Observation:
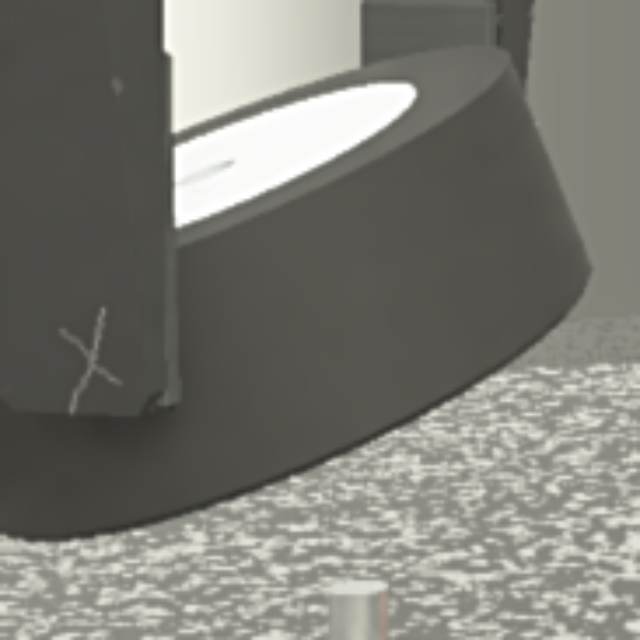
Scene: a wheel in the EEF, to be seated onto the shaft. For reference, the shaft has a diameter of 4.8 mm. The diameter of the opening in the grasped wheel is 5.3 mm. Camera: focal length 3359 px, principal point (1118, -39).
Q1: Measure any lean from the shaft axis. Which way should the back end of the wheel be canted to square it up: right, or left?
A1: It should be canted right.

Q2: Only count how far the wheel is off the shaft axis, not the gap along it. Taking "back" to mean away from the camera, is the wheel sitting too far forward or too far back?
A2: too far back

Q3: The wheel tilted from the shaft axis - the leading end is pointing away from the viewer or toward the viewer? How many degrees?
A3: Away, 4.4 degrees

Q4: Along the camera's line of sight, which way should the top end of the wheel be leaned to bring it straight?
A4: Away from the camera
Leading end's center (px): (295, 391)
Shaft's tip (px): (357, 587)
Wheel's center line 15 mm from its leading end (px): (222, 219)
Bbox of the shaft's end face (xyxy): [326, 580, 388, 594]
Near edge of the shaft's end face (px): (357, 594)
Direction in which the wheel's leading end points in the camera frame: [0.33, 0.92, 0.20]
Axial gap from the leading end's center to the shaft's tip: 15 mm
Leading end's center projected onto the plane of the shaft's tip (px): (299, 580)
